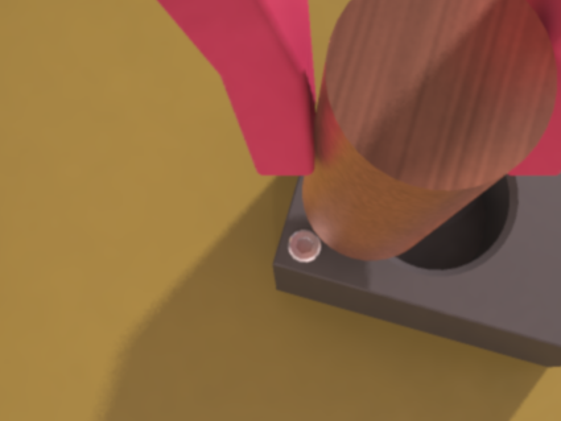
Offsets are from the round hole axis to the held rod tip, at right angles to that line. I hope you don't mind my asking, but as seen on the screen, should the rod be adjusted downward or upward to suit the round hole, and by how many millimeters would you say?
Upward, 2.6 mm

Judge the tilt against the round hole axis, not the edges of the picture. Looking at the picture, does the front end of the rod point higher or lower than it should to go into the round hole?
higher

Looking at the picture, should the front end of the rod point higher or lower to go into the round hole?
lower

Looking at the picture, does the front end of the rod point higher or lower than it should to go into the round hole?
higher

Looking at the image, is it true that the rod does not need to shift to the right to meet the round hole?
No

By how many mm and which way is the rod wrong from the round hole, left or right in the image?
15.8 mm left

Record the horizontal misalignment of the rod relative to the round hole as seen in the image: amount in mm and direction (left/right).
15.8 mm left
